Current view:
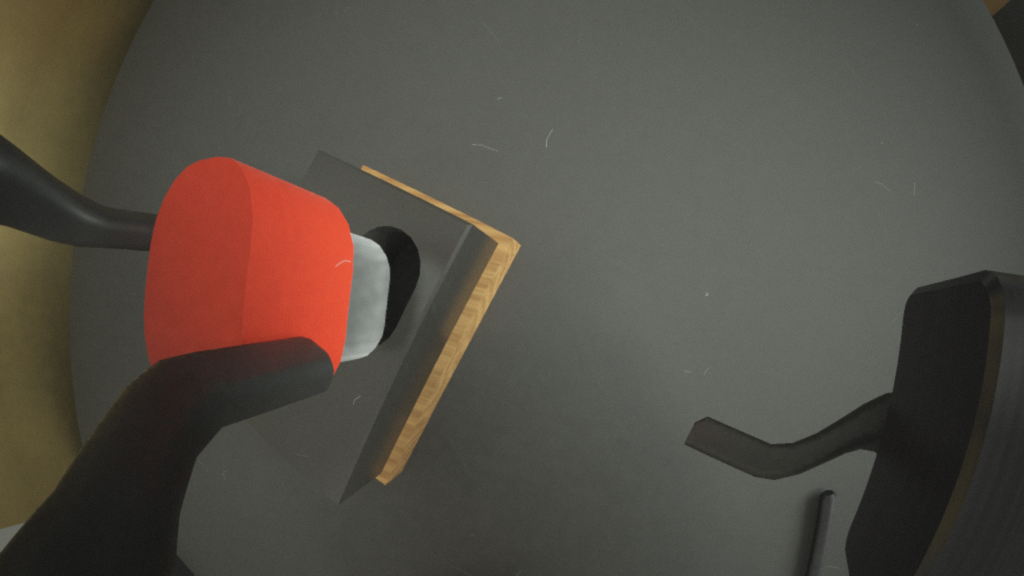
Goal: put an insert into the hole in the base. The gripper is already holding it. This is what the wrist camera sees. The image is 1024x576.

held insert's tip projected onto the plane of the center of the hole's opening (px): (374, 299)
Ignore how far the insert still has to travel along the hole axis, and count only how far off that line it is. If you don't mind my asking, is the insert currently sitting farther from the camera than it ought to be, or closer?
closer
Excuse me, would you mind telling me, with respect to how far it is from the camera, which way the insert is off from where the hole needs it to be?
Too near the camera
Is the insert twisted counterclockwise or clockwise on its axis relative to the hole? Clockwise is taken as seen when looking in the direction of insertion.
counterclockwise
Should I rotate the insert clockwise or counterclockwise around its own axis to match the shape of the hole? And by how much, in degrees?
22° clockwise
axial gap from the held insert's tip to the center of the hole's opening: 7.6 mm
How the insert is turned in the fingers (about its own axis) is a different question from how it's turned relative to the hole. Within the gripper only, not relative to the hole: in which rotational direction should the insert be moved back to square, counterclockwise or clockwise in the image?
Clockwise
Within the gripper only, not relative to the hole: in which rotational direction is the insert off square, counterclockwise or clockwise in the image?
Counterclockwise
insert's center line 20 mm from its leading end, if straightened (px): (298, 295)
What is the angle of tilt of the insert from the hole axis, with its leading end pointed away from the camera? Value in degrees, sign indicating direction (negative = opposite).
0
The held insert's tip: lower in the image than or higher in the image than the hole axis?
lower
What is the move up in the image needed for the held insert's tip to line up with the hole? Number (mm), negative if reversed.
3.0
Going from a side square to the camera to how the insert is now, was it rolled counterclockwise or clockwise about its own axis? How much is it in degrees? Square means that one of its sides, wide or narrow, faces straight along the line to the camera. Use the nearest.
4° clockwise
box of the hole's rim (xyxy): [332, 226, 420, 347]
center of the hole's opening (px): (373, 286)
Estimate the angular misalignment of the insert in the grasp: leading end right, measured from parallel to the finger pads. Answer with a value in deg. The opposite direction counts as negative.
1
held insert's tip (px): (357, 298)
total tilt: 1°
